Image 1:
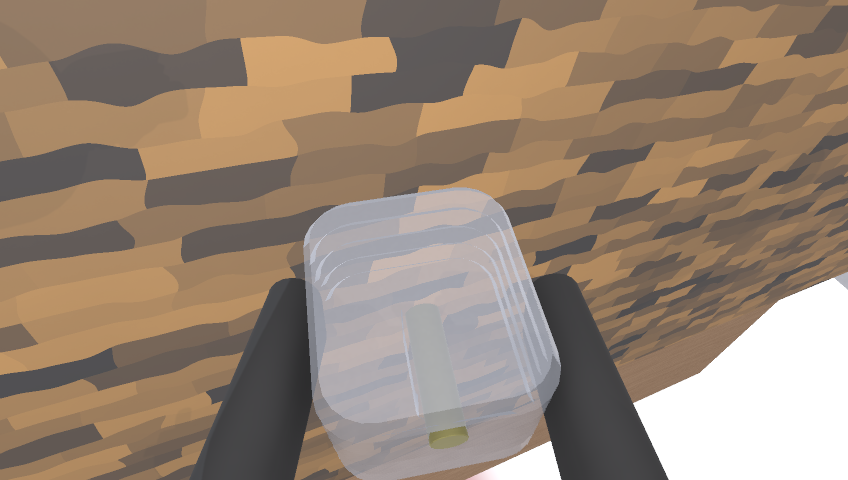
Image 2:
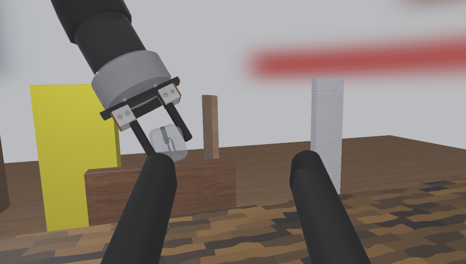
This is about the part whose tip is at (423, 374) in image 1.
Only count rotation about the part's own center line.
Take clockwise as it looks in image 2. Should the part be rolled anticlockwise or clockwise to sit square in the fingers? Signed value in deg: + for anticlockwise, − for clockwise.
10

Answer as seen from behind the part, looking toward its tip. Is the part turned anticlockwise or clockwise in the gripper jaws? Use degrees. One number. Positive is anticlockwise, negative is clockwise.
10

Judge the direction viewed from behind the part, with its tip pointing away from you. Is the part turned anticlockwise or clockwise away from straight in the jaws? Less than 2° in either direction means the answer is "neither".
anticlockwise
